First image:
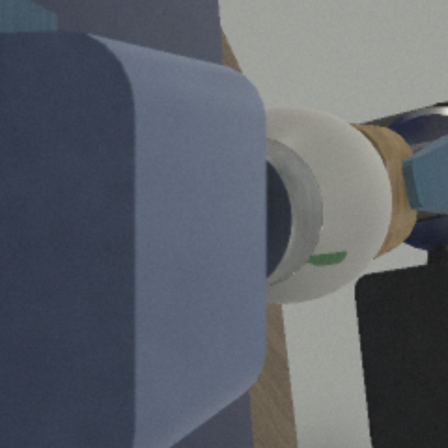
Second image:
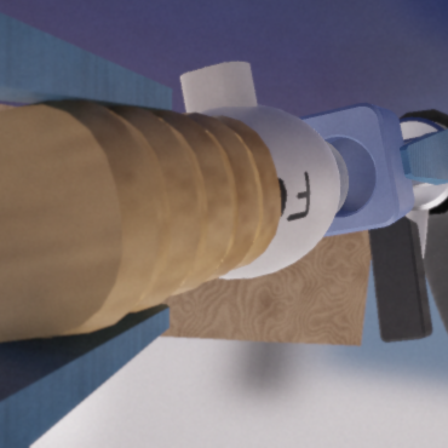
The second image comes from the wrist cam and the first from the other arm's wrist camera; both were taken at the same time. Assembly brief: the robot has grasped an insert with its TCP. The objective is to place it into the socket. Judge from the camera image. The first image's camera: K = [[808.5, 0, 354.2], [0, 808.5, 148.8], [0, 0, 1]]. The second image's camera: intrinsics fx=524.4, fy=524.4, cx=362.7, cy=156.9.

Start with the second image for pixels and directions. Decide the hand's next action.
It's lined up and straight, so slide it straight in.
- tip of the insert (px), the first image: (217, 217)
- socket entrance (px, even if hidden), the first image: (122, 236)
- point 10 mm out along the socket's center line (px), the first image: (161, 229)
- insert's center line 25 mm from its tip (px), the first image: (274, 207)
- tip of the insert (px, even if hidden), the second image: (307, 180)
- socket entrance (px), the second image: (337, 176)
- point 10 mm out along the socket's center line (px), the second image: (327, 177)
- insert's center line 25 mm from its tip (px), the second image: (270, 186)
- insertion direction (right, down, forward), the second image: [0.27, -0.01, 0.96]
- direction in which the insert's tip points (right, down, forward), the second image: [0.27, -0.01, 0.96]
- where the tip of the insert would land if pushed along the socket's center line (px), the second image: (337, 176)
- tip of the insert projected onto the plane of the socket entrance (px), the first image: (122, 236)
